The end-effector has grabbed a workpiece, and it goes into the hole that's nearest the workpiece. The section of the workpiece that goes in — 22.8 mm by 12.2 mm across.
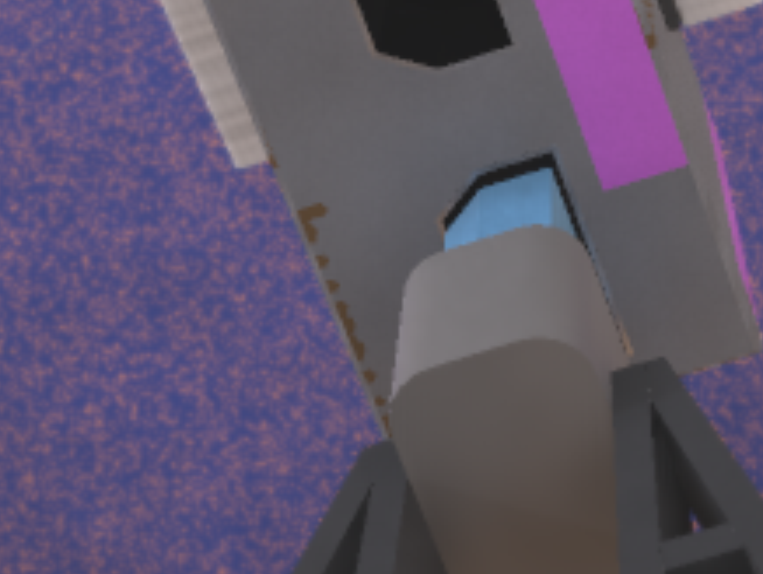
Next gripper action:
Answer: It's lined up and straight, so guide it straight in.
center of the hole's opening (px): [529, 271]
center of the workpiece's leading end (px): [529, 282]
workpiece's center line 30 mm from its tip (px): [528, 457]
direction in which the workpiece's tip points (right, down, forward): [0.00, -0.26, 0.97]
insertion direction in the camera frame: [0.00, -0.26, 0.97]
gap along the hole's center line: 2.3 mm
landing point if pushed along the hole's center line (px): [529, 271]
